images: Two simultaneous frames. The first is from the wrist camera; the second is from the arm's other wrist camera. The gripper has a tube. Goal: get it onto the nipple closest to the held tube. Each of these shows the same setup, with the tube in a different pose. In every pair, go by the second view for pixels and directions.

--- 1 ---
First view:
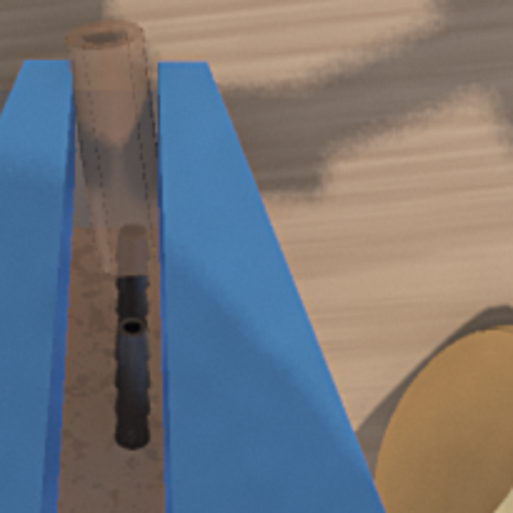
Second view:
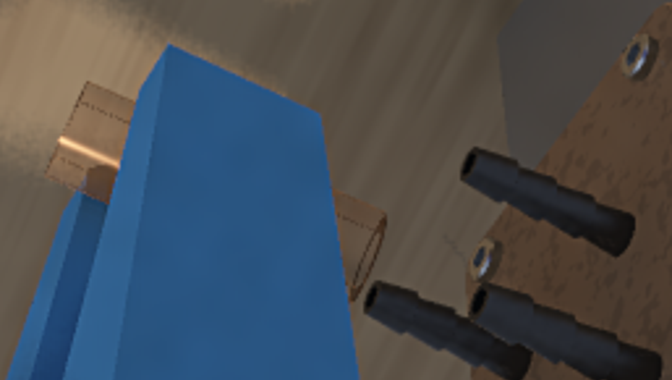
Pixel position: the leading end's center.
[368, 260]
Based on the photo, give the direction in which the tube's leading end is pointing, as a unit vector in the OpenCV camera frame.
[0.91, 0.41, 0.05]

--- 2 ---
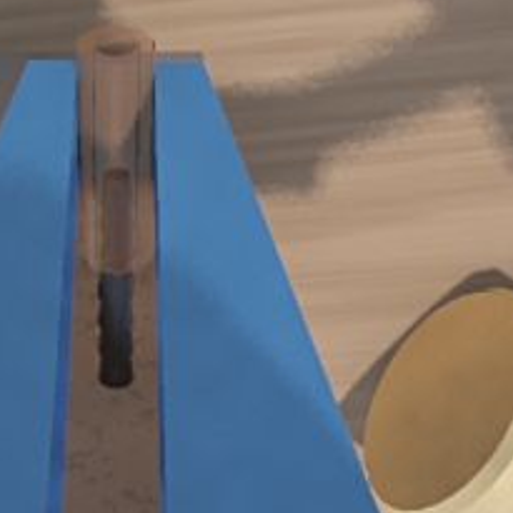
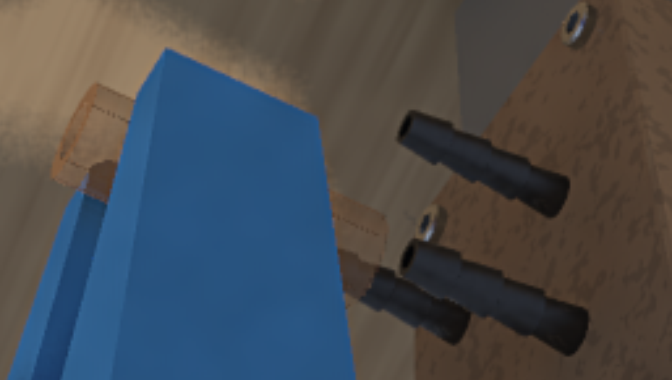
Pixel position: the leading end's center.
[365, 261]
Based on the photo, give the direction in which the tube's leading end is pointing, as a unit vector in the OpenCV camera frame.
[0.87, 0.45, 0.21]

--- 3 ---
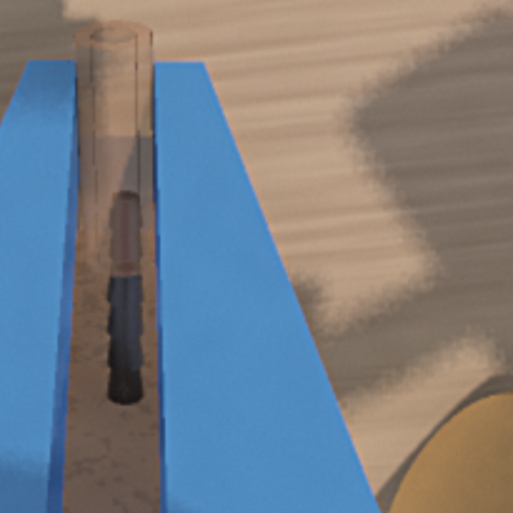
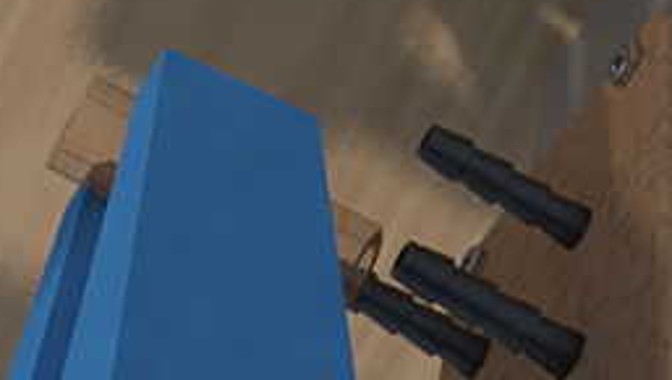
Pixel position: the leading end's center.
[360, 273]
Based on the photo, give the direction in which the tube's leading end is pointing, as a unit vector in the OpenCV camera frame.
[0.87, 0.48, 0.09]
